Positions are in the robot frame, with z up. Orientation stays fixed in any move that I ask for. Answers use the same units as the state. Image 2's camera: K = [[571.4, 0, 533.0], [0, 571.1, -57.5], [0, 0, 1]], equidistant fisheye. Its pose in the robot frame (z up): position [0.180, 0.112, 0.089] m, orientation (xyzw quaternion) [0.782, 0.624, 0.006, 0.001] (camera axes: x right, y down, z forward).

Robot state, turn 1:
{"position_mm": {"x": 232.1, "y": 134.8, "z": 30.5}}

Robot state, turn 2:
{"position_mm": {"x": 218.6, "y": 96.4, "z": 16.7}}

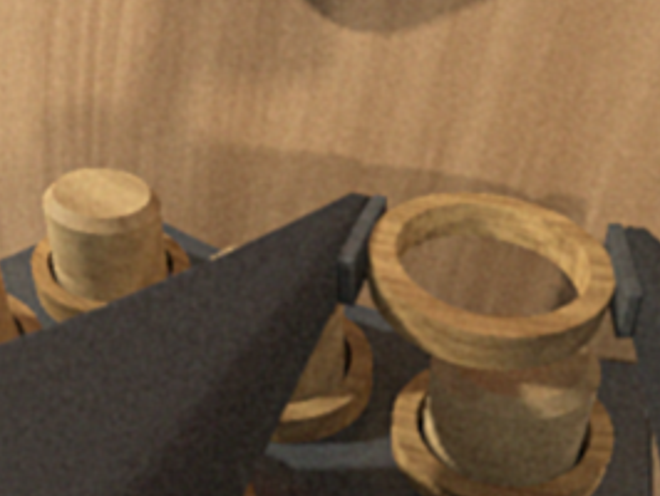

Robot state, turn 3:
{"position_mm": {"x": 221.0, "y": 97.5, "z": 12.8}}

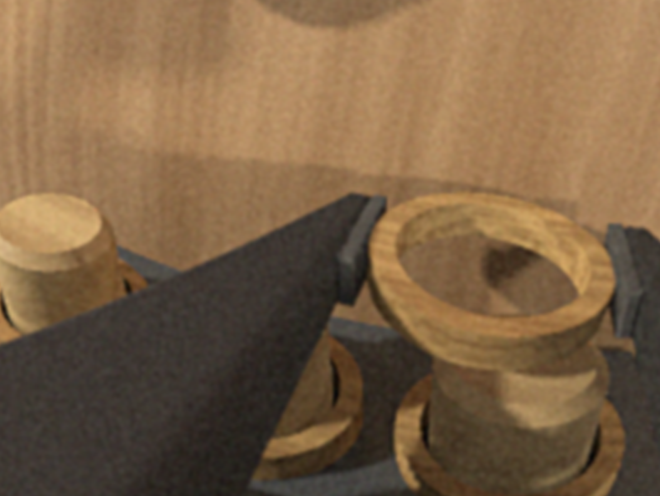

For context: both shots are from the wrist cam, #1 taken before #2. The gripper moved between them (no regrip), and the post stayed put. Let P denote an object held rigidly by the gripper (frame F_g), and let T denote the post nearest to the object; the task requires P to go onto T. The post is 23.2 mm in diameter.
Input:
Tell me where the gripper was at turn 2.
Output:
{"x": 218.6, "y": 96.4, "z": 16.7}
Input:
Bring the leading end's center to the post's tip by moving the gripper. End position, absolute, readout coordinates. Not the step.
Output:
{"x": 228.1, "y": 101.0, "z": 20.4}
